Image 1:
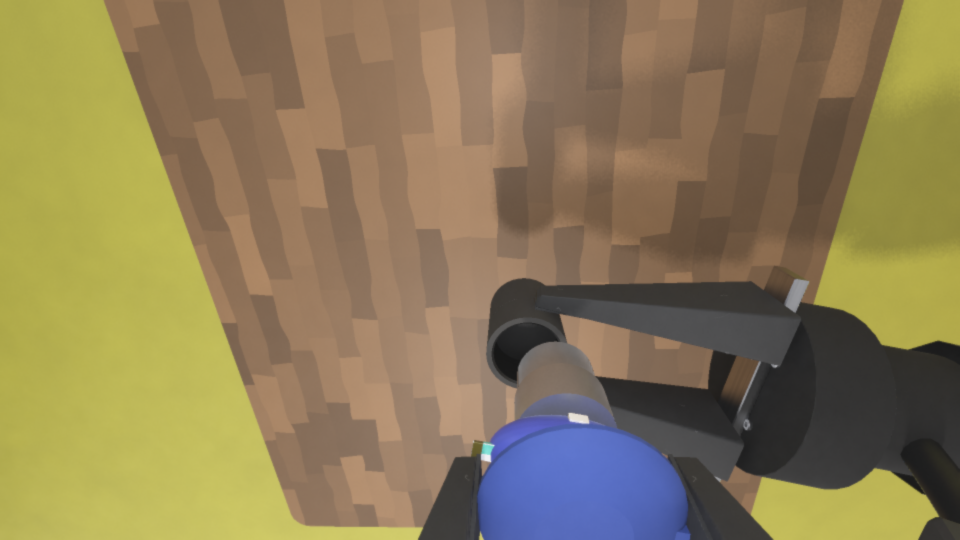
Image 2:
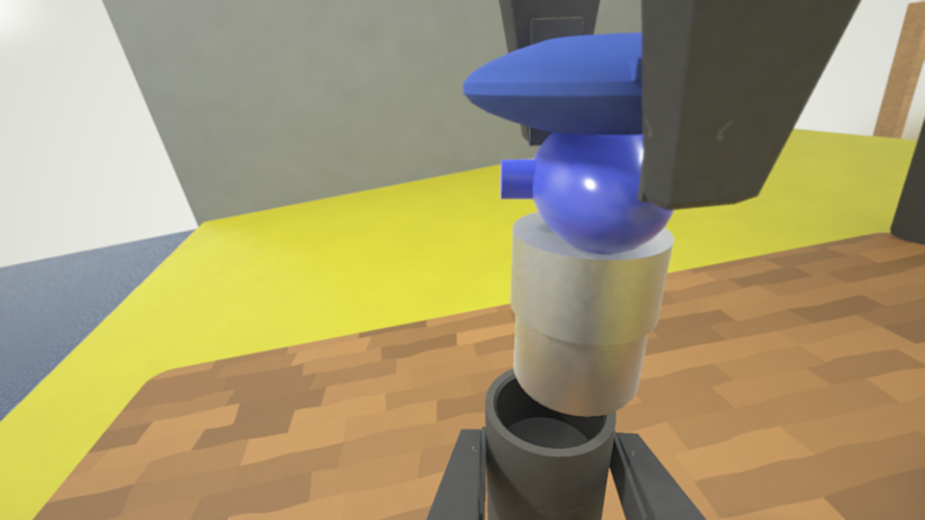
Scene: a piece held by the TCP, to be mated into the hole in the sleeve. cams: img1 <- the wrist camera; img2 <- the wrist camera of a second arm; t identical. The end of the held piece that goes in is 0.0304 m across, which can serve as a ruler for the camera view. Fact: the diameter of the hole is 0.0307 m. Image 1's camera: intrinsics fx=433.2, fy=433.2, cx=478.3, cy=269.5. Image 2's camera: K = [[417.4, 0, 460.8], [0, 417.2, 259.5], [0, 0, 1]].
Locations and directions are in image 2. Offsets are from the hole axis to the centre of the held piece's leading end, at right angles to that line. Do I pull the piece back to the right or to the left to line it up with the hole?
left

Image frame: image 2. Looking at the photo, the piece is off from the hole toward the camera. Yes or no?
Yes
